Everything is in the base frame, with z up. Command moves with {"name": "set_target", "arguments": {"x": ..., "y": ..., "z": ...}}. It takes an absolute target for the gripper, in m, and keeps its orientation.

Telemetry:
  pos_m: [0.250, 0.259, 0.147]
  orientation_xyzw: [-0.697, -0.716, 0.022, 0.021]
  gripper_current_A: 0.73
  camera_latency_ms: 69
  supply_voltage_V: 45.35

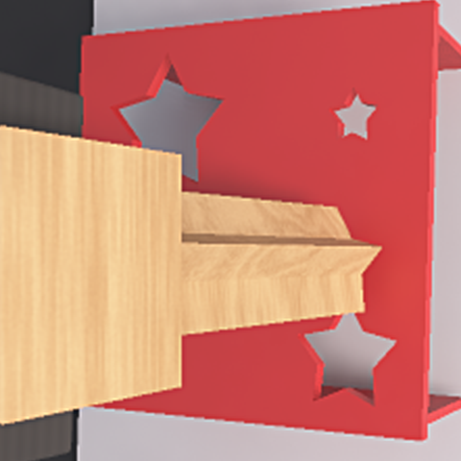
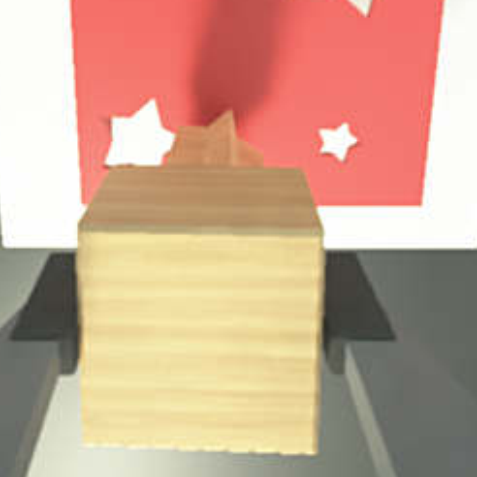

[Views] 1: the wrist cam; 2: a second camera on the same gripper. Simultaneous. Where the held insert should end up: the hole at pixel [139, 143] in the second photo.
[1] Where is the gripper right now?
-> [0.250, 0.259, 0.147]
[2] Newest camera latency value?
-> 69 ms
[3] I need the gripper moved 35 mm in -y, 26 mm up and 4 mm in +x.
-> {"name": "set_target", "arguments": {"x": 0.254, "y": 0.224, "z": 0.173}}
